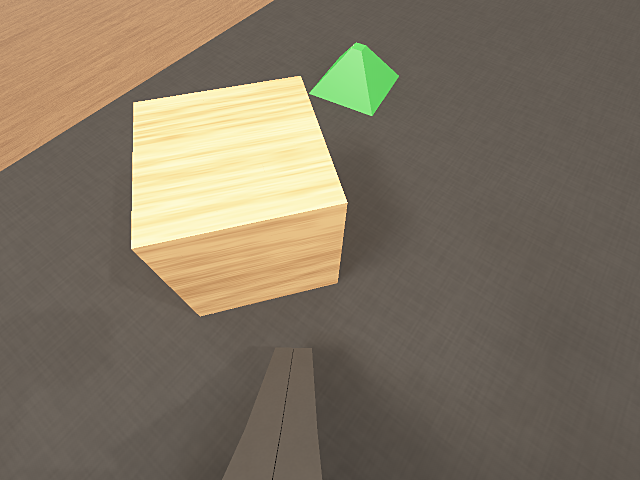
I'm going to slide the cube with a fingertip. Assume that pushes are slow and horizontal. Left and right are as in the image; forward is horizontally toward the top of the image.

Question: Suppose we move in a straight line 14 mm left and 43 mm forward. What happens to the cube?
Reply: It slides along with almost no turn.
